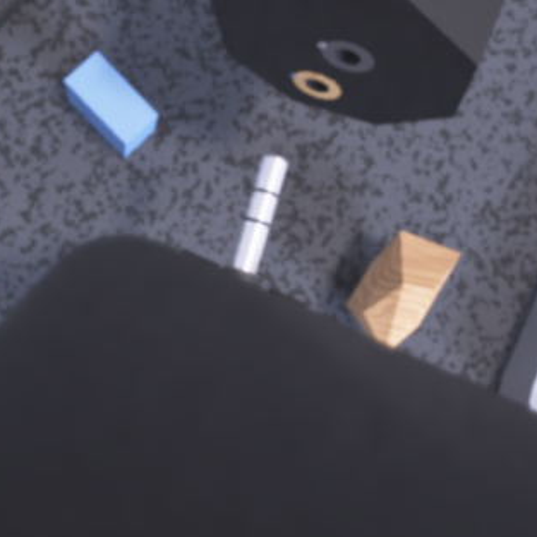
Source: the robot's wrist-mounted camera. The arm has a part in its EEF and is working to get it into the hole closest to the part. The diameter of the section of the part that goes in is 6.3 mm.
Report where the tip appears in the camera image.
[275, 157]

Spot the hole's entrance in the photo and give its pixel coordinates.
[316, 85]

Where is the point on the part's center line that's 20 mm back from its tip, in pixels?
[253, 234]

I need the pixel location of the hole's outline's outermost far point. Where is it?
[314, 90]

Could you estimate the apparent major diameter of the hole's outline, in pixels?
27

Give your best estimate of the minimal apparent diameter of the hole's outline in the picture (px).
12

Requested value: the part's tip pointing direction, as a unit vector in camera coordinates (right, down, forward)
[0.29, -0.95, 0.09]

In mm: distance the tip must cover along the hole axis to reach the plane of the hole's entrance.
21.2 mm

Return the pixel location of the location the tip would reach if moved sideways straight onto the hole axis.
[284, 161]

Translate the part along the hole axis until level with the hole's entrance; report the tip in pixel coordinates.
[308, 81]

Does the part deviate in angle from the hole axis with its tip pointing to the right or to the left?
Left

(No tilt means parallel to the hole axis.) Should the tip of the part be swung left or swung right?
It should be swung right.

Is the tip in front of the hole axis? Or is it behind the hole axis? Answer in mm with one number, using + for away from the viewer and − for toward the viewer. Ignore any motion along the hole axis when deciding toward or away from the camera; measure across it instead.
-0.3

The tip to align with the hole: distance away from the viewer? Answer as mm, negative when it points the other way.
0.3
